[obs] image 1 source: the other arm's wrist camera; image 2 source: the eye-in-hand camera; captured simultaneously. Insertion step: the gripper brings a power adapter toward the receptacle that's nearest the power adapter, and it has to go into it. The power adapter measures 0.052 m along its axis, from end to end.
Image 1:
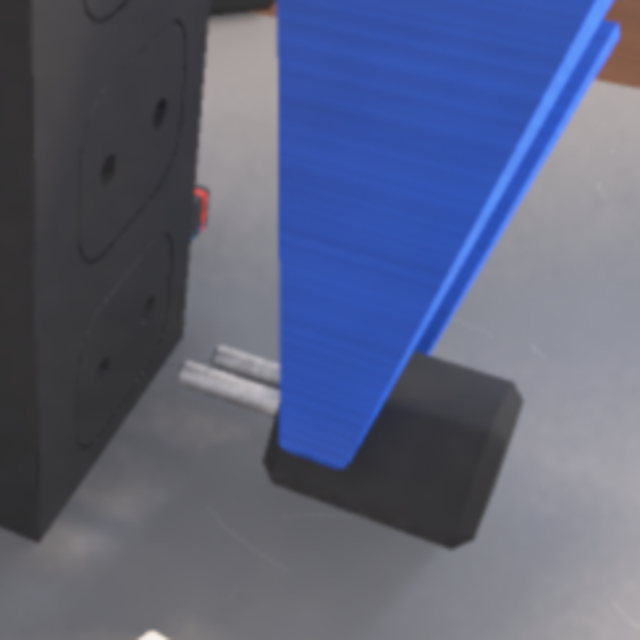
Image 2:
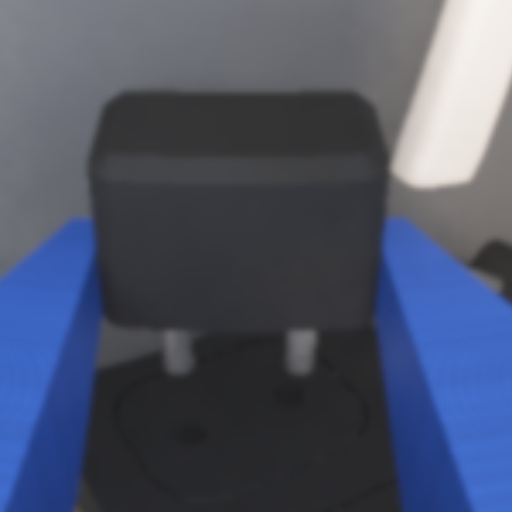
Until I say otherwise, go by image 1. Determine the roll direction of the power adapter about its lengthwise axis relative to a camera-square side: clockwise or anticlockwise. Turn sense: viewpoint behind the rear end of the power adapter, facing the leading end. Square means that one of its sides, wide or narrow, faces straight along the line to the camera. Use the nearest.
anticlockwise
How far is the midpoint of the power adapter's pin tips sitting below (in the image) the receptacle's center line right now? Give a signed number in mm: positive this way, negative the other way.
0
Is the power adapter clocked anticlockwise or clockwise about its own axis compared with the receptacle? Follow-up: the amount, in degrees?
29 degrees clockwise
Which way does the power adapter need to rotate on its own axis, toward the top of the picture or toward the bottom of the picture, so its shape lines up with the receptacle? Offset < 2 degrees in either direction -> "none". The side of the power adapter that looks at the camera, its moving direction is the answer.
down
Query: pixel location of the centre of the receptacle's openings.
(126, 339)
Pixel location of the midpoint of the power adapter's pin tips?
(198, 363)
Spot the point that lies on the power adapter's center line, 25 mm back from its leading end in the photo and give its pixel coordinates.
(337, 410)
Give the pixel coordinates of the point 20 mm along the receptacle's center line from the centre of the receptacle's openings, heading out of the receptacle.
(231, 375)
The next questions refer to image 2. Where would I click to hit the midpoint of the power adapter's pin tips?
(238, 367)
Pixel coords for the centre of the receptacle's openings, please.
(240, 415)
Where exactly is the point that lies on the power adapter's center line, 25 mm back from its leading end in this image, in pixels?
(238, 264)
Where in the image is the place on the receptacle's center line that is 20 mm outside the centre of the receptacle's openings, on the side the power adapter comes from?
(241, 344)
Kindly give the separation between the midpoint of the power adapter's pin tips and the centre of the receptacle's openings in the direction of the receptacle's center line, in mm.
14
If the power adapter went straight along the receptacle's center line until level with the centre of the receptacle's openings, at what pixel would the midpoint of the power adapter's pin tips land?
(238, 414)
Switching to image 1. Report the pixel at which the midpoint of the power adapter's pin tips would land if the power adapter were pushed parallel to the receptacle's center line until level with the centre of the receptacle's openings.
(126, 339)
